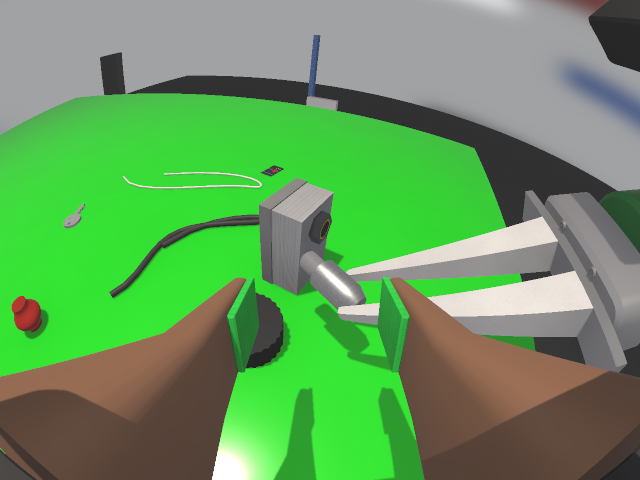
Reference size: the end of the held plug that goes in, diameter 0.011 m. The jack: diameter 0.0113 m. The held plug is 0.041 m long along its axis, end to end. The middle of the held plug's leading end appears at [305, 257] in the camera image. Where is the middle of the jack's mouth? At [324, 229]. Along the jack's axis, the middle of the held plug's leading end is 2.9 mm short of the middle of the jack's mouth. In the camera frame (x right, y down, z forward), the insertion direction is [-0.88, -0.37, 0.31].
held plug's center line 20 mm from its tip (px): [329, 279]
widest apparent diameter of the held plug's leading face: 14 px
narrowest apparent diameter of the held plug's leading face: 7 px
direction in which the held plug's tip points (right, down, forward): [-0.64, -0.55, 0.53]
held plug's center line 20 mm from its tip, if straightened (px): [337, 272]
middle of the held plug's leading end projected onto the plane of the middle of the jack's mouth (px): [301, 255]
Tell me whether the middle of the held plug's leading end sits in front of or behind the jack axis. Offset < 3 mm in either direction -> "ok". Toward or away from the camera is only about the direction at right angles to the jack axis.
in front
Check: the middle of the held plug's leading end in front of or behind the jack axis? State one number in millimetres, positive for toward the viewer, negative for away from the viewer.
21.3
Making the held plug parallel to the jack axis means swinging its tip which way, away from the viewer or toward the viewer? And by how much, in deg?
15 degrees toward
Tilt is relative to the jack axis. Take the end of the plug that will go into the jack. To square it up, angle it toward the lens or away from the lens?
Toward the lens
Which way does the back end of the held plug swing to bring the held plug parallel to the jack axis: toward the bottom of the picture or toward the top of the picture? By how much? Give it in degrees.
15 degrees up
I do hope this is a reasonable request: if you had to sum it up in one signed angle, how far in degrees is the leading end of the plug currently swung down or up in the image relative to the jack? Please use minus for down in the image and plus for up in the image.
+15°
